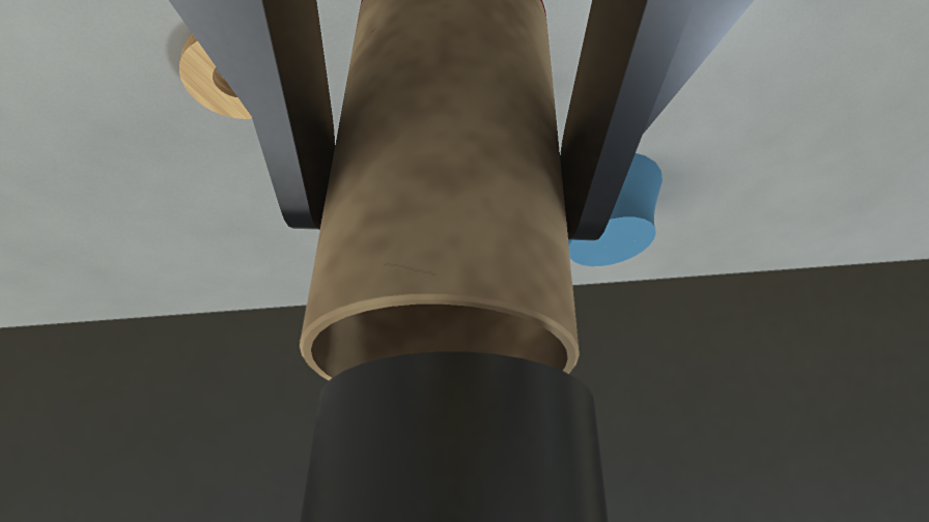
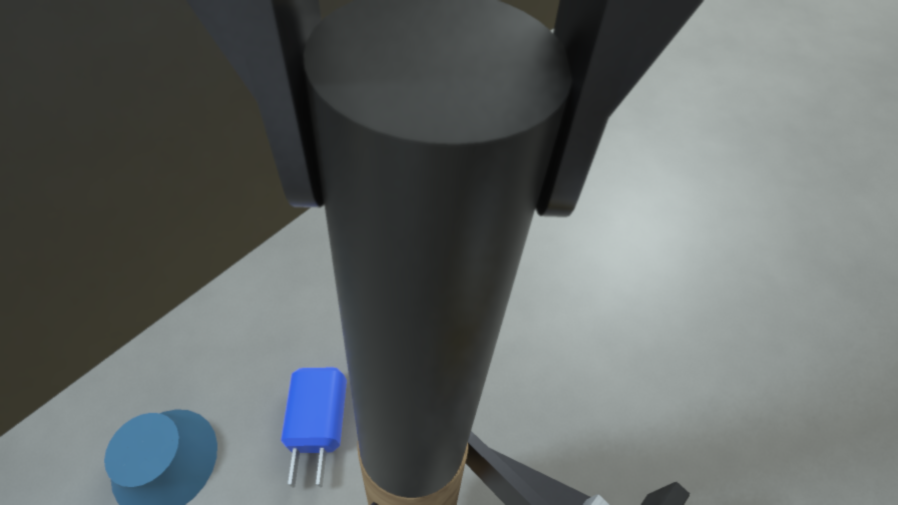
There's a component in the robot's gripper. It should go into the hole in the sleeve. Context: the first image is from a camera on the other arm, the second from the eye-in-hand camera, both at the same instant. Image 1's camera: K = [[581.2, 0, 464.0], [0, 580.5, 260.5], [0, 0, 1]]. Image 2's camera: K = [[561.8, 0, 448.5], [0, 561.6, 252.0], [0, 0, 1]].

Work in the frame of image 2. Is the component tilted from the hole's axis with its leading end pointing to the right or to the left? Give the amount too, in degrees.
left, 1°
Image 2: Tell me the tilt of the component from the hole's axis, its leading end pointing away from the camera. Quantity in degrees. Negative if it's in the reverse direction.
+1
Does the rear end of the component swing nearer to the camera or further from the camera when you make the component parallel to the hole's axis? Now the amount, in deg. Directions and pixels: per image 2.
further, 1°
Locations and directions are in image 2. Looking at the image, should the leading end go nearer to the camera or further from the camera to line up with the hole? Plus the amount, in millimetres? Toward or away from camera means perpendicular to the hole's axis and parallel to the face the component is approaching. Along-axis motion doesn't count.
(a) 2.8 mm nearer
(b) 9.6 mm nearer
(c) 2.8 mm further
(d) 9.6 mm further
c
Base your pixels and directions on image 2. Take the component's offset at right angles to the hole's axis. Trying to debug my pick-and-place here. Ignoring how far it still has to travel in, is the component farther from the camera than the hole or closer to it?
Closer
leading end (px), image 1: x=457, y=409
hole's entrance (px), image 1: x=440, y=362
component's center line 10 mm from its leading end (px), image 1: x=455, y=505
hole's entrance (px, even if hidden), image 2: x=413, y=440
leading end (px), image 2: x=412, y=442
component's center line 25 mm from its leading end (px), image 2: x=415, y=406
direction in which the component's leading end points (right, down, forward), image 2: [-0.08, 0.62, 0.78]
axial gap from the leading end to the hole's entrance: 6.2 mm
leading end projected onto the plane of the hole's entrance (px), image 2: x=412, y=450
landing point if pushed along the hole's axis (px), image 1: x=458, y=357
